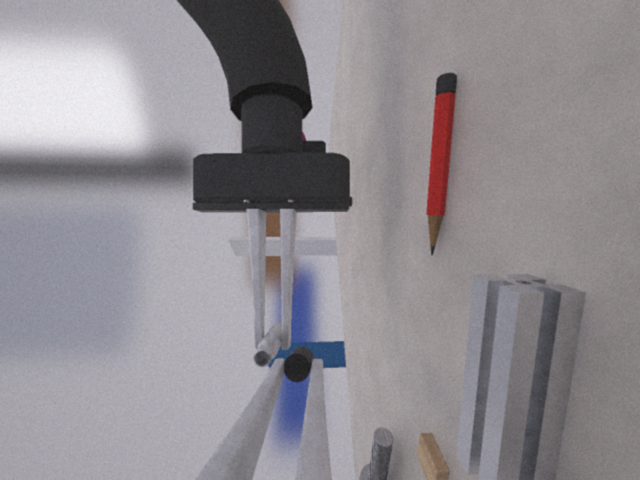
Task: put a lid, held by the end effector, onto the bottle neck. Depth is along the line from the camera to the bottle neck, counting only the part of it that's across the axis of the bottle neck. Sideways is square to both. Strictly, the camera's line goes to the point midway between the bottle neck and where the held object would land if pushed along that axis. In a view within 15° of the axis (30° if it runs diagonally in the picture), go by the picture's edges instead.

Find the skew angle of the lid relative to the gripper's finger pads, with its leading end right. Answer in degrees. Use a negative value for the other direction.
7

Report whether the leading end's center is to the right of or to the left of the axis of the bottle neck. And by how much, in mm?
Right, 24.9 mm

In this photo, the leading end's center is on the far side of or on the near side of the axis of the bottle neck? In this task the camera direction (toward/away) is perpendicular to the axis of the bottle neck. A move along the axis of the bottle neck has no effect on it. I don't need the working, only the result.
Near side

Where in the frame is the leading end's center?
(302, 359)

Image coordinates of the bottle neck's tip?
(262, 358)

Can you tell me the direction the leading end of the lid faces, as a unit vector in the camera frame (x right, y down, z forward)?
[0.13, 0.12, 0.98]

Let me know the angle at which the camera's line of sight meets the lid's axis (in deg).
20 deg

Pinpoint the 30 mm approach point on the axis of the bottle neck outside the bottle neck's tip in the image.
(249, 379)

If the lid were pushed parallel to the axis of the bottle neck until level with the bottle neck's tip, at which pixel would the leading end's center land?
(303, 354)

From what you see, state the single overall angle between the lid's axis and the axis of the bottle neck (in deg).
9 deg
